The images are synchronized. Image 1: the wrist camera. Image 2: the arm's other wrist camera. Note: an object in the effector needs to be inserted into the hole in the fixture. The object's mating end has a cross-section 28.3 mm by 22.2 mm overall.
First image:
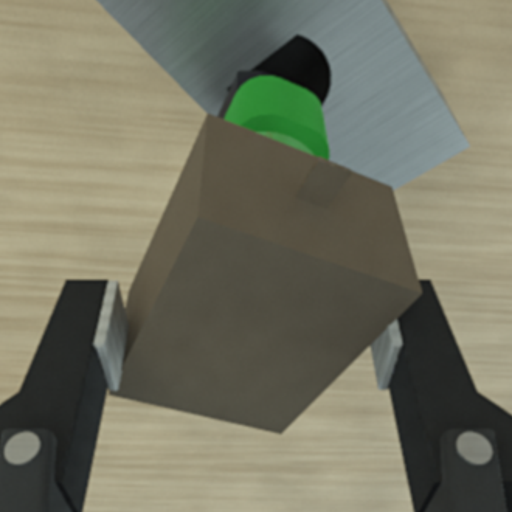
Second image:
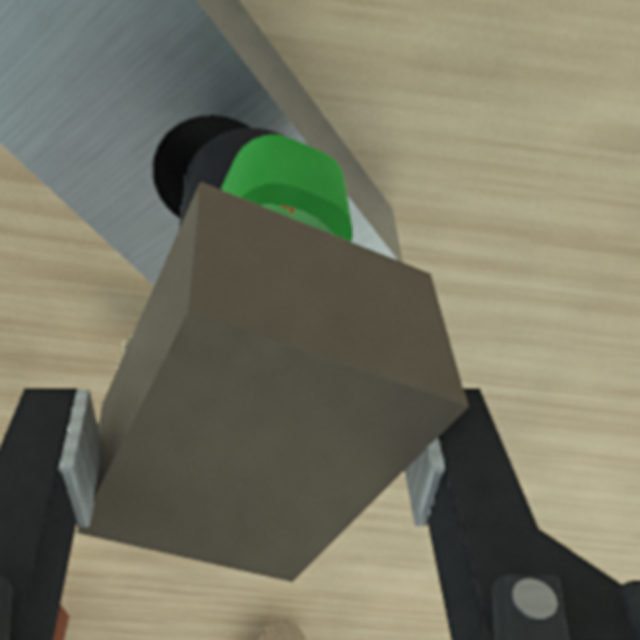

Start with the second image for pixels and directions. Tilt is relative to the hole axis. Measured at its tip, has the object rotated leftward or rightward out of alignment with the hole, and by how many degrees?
Leftward, 2°

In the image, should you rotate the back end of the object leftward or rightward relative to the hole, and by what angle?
Leftward, 2°

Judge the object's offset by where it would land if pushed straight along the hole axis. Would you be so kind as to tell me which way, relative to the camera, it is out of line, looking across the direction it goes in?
Toward the camera

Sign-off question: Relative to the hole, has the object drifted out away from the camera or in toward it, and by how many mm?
In toward the camera, 4.6 mm

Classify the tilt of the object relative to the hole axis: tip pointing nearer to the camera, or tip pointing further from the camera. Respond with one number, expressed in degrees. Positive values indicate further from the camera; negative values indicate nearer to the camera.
-1

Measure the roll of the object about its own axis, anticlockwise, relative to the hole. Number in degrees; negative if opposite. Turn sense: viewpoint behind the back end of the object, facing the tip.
27

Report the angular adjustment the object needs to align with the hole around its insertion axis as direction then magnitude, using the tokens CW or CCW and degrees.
CW 27
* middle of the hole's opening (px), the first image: (279, 84)
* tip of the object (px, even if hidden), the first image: (248, 118)
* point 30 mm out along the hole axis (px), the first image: (288, 148)
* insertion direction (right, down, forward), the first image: [-0.04, -0.74, 0.67]
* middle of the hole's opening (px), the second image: (214, 176)
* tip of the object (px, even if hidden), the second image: (251, 188)
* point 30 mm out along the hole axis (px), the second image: (203, 252)
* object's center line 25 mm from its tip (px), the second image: (251, 259)
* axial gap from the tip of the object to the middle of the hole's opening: 0.0113 m
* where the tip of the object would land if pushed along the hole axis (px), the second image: (253, 162)
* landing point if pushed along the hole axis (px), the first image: (246, 96)

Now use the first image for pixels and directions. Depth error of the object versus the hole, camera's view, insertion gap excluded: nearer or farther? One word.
farther

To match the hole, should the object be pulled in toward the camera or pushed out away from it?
Pulled in
